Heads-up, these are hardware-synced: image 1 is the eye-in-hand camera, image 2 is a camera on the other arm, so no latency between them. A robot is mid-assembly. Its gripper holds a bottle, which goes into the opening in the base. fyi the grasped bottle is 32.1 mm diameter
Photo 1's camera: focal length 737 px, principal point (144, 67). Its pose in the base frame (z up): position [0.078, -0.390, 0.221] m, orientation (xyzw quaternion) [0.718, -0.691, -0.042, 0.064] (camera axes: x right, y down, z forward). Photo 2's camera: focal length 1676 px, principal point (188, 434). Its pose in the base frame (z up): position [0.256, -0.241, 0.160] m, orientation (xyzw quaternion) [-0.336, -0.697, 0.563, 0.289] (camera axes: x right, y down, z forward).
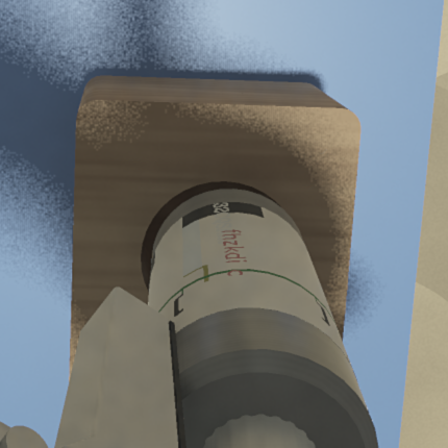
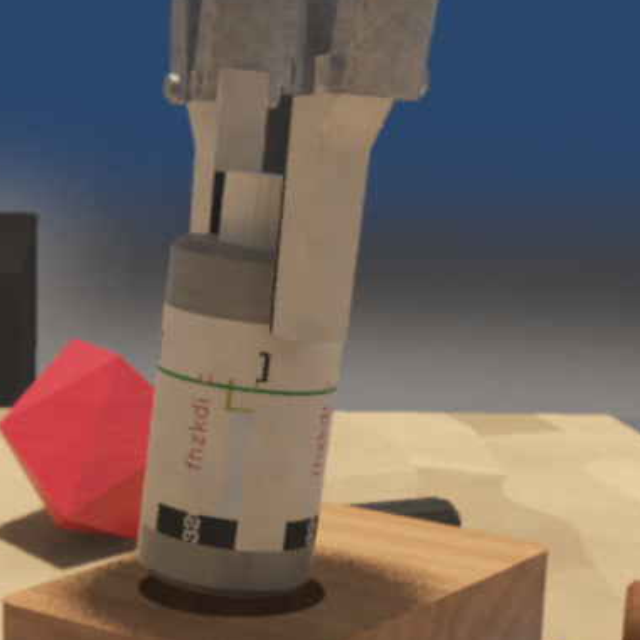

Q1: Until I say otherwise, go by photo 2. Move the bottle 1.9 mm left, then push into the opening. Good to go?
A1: No. That move goes the wrong way. Swing the bottle's rear end 5° left, pivoting on its leading end. Move the bottle 1.9 mm right. Then push it straight in.
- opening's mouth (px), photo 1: (220, 258)
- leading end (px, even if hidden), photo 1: (228, 257)
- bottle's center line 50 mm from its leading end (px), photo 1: (250, 413)
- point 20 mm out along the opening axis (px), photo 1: (234, 301)
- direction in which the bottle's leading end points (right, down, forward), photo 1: [0.05, -0.20, 0.98]
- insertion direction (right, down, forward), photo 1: [-0.03, -0.15, 0.99]
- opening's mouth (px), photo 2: (231, 588)
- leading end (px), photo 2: (222, 574)
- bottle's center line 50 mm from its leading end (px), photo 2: (255, 304)
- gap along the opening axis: 2.9 mm
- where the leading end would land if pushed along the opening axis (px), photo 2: (221, 589)
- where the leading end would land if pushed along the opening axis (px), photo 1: (226, 251)
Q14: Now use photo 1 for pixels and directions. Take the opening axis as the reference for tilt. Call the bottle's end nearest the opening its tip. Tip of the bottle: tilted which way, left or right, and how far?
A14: 5° to the right
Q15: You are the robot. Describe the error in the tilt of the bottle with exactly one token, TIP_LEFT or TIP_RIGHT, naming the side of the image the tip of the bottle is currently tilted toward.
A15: TIP_RIGHT
